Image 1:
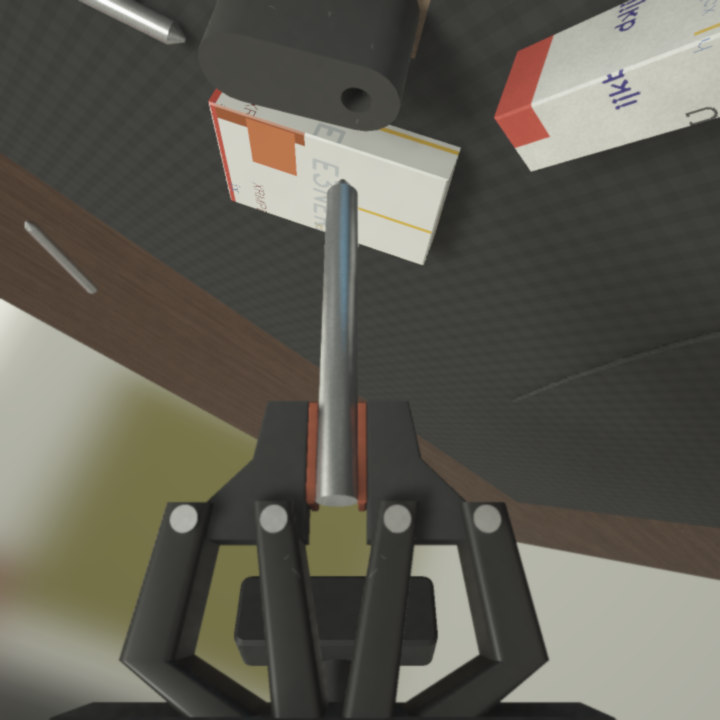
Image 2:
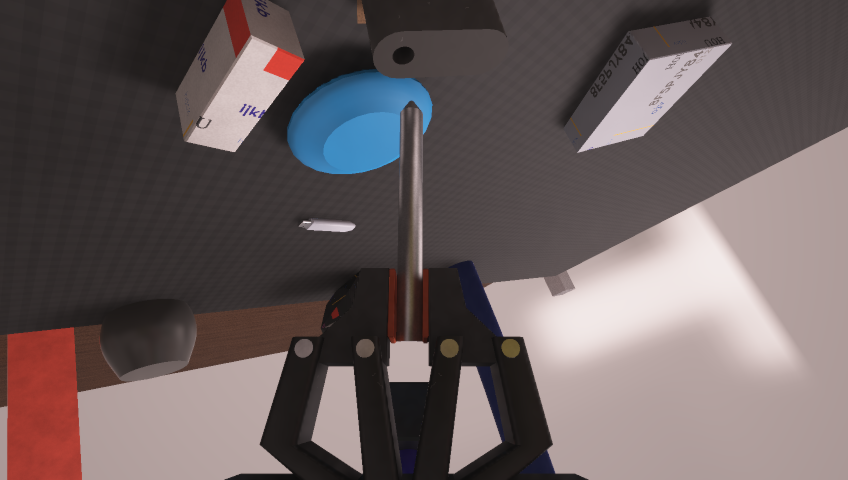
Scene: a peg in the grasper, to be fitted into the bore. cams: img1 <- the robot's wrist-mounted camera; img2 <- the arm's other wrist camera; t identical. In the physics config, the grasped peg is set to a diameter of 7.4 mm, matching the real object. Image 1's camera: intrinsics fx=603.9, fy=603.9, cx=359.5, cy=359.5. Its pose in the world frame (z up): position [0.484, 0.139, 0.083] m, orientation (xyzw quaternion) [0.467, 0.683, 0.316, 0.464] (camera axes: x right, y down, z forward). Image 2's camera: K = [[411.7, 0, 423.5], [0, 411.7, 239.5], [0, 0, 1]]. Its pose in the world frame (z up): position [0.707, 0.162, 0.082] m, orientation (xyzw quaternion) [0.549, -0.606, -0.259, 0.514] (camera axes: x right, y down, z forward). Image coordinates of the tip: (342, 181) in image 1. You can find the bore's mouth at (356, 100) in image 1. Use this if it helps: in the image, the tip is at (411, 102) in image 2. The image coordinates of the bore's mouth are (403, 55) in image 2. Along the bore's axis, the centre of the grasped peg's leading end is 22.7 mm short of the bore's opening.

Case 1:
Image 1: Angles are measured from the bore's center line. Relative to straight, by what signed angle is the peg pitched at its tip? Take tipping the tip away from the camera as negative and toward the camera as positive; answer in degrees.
-9°
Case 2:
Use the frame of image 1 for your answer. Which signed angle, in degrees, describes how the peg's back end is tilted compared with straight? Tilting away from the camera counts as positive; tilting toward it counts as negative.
-9°
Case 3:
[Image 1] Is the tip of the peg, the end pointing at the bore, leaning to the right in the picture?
No
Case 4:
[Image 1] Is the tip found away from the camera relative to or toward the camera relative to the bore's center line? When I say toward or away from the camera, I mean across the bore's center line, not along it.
Away
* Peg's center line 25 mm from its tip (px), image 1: (341, 266)
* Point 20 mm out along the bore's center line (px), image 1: (339, 164)
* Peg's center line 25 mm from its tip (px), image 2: (410, 172)
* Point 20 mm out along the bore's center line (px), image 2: (413, 99)
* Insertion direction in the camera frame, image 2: [-0.19, -0.91, 0.37]
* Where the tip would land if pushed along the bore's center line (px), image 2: (399, 51)
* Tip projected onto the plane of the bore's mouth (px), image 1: (361, 108)
